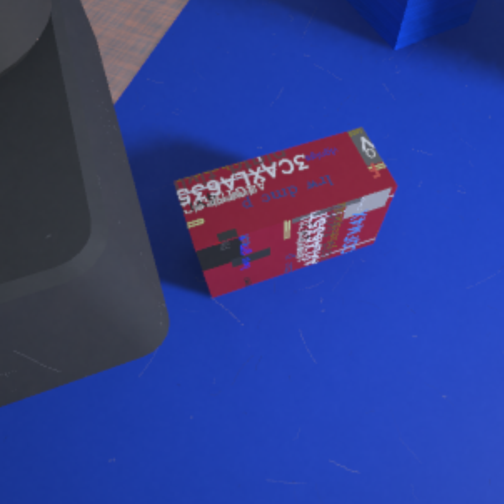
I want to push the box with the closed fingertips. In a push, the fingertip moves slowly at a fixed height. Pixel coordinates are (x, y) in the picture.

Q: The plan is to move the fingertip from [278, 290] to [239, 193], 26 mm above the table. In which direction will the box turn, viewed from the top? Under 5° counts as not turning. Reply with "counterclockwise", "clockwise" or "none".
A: clockwise

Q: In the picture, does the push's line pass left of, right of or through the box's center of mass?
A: Left of it

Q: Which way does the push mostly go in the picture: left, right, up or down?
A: up
